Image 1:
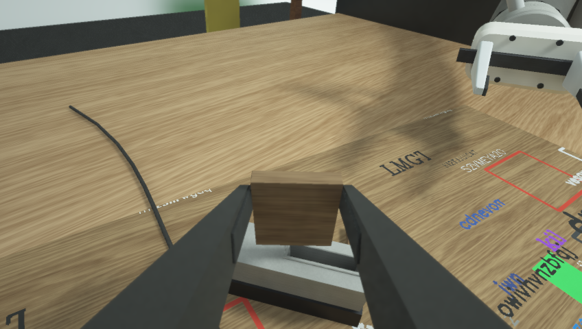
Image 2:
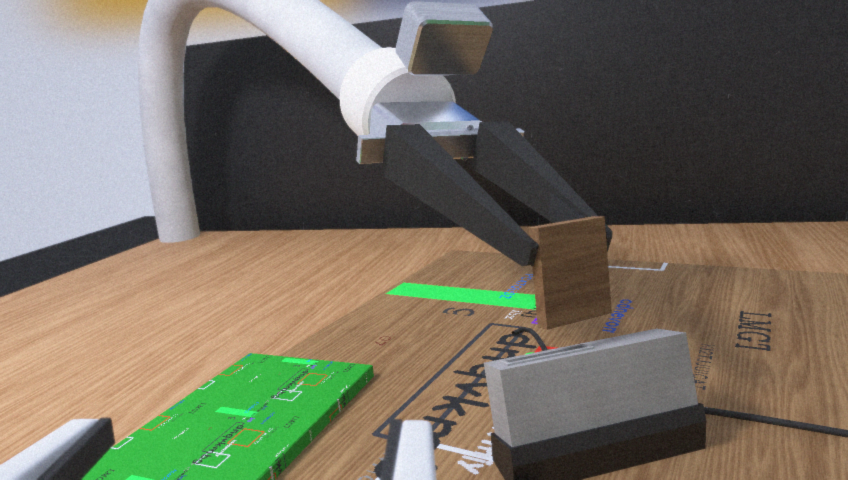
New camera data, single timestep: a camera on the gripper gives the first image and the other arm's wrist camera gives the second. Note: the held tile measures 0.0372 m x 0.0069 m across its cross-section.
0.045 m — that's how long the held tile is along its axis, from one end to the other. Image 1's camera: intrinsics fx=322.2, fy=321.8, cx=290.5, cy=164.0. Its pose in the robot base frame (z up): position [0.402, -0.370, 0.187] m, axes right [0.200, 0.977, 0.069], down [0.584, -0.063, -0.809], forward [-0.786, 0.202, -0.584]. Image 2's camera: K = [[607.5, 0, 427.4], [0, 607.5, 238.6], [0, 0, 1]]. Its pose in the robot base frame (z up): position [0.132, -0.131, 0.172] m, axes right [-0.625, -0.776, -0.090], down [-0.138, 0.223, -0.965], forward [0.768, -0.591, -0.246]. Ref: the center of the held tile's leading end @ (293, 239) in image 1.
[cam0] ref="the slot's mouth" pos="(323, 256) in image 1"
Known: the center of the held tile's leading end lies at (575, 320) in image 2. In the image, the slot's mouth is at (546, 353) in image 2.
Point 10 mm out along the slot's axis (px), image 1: (325, 249)
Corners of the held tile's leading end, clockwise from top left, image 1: (257, 233), (329, 234), (331, 246), (256, 244)
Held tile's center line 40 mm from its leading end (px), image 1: (296, 185)
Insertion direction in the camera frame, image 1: [0.00, 0.62, 0.79]
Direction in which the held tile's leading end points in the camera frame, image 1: [-0.02, 0.73, 0.69]
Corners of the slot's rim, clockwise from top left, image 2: (504, 359), (581, 344), (588, 346), (510, 362)
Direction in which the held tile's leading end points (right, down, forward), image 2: [0.11, 0.99, 0.11]
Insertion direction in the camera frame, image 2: [0.15, 0.99, -0.03]
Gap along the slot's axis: 1.2 cm
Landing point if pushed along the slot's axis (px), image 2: (579, 346)
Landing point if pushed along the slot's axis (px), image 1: (293, 249)
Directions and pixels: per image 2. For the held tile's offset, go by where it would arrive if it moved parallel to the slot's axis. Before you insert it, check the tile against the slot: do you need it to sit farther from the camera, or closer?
Closer
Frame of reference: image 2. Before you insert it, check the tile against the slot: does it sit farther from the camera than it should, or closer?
Farther
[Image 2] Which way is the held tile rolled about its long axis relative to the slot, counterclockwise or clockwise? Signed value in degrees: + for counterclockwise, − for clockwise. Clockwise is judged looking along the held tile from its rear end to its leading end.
13
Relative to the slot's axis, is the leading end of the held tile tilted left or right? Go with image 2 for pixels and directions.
Left
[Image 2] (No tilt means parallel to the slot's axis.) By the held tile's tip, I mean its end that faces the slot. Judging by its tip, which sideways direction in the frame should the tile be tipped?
Right
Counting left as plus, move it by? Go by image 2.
15 mm
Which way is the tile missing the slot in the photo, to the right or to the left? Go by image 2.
It's missing it to the right.
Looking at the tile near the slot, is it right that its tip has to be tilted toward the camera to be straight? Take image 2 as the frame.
Yes
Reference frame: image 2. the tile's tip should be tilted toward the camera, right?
yes
